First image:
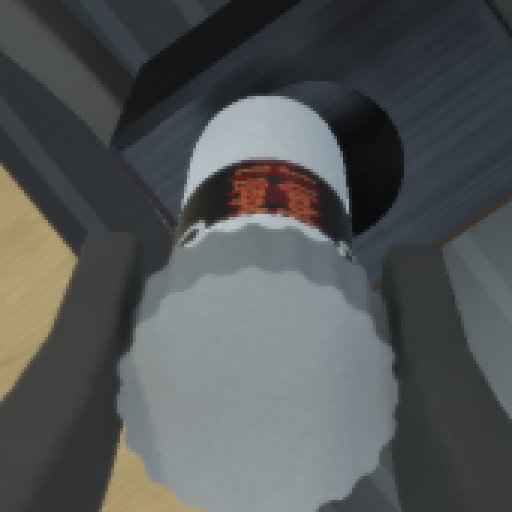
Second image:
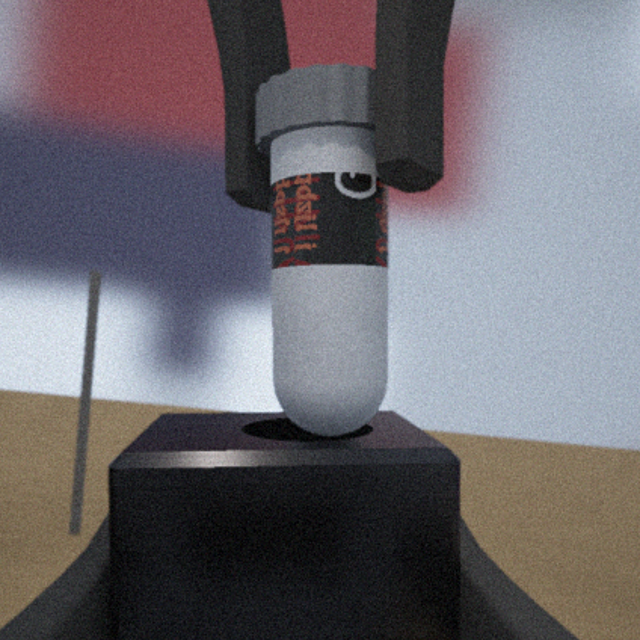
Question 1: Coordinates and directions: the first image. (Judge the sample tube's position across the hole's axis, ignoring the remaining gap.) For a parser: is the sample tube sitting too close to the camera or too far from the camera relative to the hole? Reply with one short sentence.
It is too close to the camera.
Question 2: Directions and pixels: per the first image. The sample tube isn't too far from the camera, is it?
No, it isn't.
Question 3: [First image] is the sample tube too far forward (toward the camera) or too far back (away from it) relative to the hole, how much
too far forward, 2.9 mm
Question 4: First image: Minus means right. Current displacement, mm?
6.0 mm
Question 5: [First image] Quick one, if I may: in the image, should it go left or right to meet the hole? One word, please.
right
